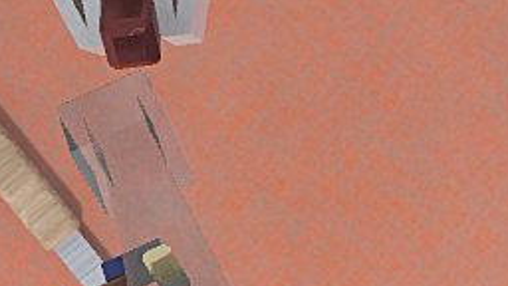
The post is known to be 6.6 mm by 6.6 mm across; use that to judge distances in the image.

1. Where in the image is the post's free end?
(130, 49)
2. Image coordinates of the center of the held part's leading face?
(118, 121)
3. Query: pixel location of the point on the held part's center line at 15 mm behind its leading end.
(148, 206)
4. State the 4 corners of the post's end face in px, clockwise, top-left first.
(109, 36), (142, 32), (150, 62), (117, 66)
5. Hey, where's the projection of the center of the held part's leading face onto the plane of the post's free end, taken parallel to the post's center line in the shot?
(120, 71)
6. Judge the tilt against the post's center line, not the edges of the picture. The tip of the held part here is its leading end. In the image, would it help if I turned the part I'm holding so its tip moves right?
Yes
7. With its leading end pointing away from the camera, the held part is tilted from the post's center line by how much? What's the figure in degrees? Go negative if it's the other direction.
-3
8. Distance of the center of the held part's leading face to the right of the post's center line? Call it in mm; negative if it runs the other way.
-1.0
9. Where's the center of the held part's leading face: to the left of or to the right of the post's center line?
Left
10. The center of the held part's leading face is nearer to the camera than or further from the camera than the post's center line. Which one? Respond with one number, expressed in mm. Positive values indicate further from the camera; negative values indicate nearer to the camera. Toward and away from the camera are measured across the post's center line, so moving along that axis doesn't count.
3.0
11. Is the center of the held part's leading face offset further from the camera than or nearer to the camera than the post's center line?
Further
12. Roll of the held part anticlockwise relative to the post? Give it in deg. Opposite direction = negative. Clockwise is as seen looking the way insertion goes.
11
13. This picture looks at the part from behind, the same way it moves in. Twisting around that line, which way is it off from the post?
Counterclockwise.
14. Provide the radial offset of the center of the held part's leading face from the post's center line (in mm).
3.2
